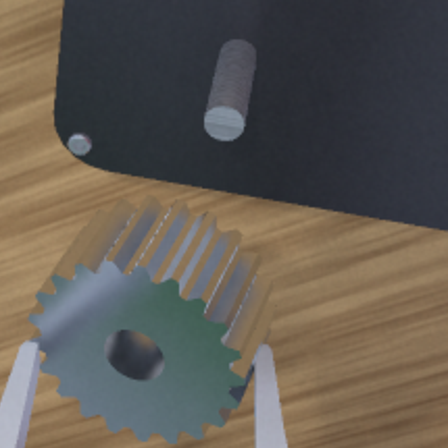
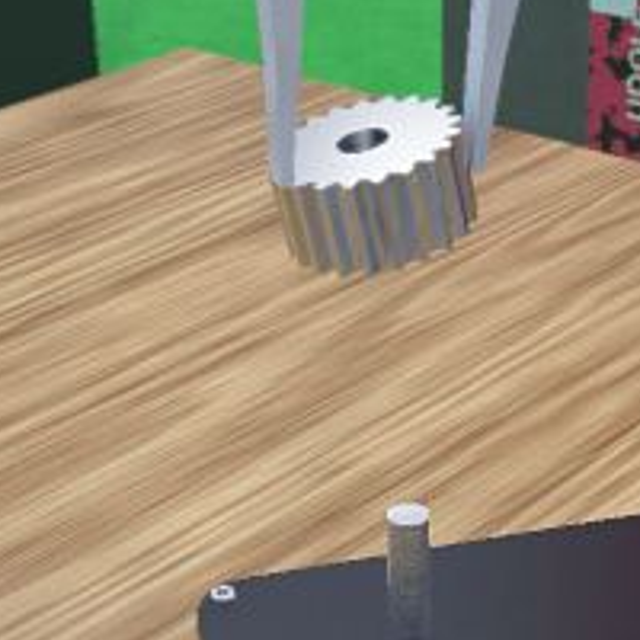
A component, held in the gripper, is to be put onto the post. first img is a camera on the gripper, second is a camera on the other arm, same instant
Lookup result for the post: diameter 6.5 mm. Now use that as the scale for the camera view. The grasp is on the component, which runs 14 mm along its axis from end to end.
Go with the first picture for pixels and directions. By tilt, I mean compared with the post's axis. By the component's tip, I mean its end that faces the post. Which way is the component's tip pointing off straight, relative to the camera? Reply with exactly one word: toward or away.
toward
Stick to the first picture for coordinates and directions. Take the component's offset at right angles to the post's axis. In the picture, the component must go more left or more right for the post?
More right
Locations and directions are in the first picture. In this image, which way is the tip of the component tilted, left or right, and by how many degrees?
Right, 11 degrees
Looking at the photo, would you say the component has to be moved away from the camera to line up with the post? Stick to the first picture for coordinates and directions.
Yes
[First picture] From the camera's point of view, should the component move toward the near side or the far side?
Toward the far side.
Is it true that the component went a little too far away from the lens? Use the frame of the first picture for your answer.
No
